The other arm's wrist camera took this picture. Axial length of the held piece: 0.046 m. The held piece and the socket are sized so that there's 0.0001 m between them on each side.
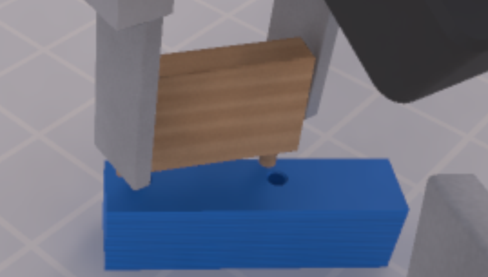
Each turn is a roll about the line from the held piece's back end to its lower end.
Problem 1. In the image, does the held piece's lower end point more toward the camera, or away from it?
away
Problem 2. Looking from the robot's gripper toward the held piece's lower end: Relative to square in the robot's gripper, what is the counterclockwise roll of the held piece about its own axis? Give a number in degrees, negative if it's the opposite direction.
-19
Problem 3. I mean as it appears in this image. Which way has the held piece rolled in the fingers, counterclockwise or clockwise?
clockwise
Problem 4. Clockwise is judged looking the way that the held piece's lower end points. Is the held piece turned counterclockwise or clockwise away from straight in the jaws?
clockwise
